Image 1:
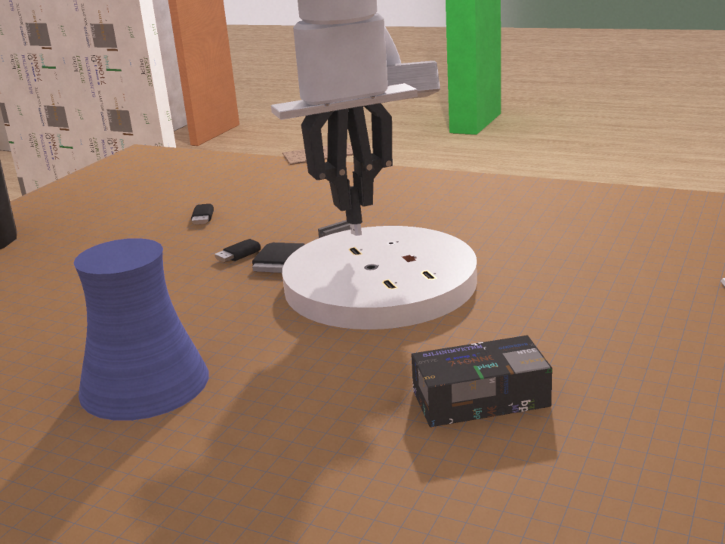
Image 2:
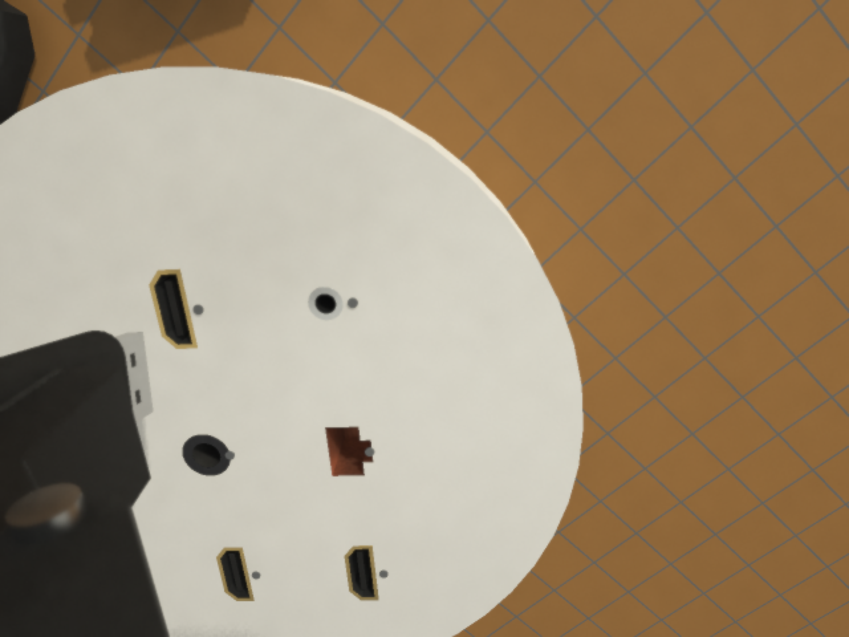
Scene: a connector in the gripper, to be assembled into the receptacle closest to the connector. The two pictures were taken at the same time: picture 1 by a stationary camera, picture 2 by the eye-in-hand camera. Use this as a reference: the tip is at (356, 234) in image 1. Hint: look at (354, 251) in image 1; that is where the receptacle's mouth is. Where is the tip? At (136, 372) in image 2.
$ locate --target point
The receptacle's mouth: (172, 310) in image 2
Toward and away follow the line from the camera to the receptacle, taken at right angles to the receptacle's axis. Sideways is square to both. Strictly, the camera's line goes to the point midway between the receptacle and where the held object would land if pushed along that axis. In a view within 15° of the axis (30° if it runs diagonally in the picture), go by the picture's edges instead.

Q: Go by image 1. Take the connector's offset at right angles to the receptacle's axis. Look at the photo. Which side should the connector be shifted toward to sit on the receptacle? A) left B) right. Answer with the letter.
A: A
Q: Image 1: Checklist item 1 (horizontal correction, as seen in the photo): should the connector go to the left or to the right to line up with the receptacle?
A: Left
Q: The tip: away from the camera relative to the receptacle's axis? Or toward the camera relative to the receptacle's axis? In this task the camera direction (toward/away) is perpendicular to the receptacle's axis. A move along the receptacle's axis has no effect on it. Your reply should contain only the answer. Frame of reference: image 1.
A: Toward
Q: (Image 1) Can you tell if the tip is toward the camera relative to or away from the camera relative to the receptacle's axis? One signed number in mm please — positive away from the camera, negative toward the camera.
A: -5
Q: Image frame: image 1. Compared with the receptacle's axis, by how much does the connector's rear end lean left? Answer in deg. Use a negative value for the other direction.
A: 2
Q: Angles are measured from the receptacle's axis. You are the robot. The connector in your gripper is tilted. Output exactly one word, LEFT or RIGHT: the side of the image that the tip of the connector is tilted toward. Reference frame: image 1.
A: RIGHT
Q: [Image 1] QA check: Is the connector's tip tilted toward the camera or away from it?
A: The tip is tilted 11° toward the camera.
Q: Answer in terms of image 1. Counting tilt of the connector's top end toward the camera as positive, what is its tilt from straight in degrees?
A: -11°
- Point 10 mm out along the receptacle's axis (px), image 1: (353, 239)
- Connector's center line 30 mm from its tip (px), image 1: (351, 194)
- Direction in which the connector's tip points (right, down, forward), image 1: [0.11, 0.97, 0.23]
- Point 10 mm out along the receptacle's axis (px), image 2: (145, 329)
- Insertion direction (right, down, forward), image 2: [0.05, -0.36, 0.93]
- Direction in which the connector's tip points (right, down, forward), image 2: [0.03, -0.16, 0.99]
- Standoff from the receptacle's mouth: 16 mm
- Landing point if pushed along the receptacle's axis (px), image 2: (179, 336)
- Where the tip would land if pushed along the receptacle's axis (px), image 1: (357, 253)
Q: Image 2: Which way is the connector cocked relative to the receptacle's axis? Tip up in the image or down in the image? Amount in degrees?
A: Down, 9°
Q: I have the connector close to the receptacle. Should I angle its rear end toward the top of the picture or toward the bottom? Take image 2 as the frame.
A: Bottom
